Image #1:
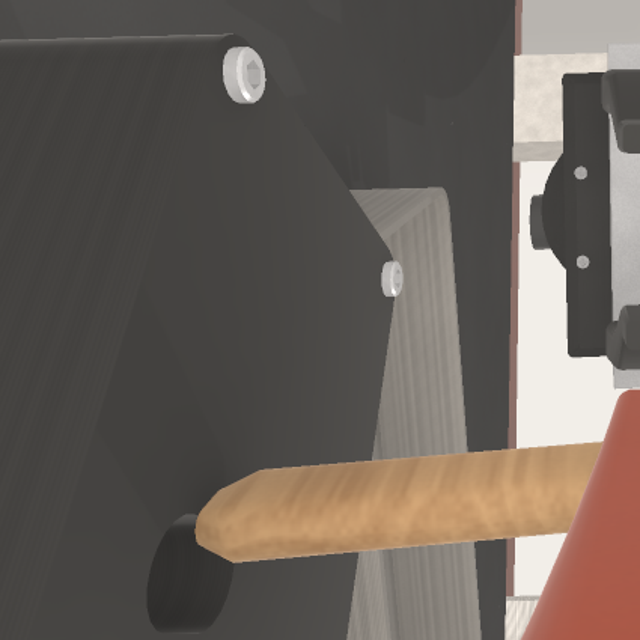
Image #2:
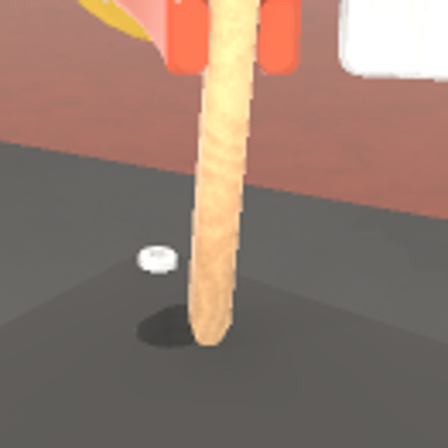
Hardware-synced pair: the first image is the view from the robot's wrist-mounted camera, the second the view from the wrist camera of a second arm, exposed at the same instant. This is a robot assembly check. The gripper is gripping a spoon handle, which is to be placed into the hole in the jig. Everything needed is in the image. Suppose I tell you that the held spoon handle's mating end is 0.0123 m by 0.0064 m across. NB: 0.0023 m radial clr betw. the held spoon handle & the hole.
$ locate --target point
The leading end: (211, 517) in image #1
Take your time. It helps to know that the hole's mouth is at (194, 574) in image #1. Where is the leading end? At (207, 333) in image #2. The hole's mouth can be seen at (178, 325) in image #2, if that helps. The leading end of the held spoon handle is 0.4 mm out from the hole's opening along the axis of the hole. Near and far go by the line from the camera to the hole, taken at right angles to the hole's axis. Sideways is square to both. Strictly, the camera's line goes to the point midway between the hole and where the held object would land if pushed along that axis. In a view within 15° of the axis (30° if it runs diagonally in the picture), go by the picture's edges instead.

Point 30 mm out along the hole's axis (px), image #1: (478, 566)
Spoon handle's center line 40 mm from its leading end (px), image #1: (578, 485)
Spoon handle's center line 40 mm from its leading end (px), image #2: (226, 96)
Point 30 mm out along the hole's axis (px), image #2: (184, 148)
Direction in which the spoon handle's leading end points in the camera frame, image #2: [-0.09, 0.79, 0.60]
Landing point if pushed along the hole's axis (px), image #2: (206, 335)
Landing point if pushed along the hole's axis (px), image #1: (208, 517)
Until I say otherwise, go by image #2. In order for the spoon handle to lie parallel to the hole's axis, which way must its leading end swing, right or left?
Right
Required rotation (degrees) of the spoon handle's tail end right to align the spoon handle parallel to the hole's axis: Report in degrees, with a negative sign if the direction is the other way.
-2
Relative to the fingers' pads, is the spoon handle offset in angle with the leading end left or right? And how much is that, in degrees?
Left, 3°
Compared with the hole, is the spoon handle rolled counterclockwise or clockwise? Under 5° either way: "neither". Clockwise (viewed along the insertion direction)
Counterclockwise
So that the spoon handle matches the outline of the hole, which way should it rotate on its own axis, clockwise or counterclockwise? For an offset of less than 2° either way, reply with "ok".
Clockwise
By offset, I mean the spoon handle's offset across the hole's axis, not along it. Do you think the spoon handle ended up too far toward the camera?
Yes
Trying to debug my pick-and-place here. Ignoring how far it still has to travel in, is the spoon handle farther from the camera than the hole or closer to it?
Closer
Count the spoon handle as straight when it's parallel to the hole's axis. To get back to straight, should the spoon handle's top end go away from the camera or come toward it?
Away
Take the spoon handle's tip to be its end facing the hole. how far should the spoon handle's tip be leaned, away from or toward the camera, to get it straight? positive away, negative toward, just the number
-4°
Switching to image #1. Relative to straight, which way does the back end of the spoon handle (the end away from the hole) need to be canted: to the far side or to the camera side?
Camera side
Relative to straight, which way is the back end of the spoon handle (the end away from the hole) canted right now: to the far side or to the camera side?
Far side
